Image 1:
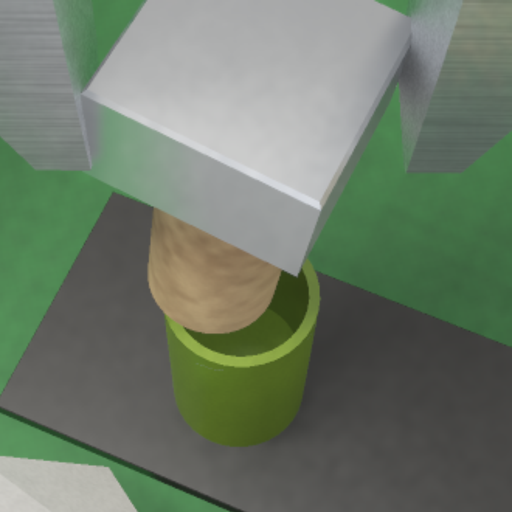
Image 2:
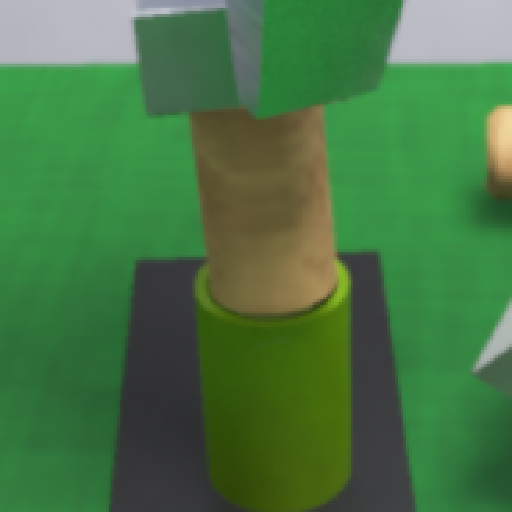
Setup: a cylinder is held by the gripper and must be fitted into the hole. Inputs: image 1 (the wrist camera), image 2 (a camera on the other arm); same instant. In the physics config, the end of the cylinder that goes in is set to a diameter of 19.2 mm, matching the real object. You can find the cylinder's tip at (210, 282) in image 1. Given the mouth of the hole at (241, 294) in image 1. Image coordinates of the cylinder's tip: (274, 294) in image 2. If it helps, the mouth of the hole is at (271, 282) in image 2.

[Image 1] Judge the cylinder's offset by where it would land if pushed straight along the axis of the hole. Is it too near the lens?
No
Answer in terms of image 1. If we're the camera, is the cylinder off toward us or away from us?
away from us
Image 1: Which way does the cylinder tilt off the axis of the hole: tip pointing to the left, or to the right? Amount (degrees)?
Left, 7 deg
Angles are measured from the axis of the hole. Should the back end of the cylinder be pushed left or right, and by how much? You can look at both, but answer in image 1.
Left, 7°
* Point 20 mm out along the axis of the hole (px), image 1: (243, 225)
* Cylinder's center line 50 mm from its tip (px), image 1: (257, 56)
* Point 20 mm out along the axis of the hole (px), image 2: (266, 169)
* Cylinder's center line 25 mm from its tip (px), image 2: (258, 142)
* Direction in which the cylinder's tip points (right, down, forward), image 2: [0.11, 0.90, 0.43]
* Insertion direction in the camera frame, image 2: [0.05, 0.85, 0.52]
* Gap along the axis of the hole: 1 mm
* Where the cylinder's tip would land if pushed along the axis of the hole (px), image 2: (275, 299)
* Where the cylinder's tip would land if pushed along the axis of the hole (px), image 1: (210, 285)
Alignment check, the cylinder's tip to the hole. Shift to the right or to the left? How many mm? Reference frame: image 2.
0 mm
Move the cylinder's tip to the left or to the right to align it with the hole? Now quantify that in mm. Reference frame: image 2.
0 mm
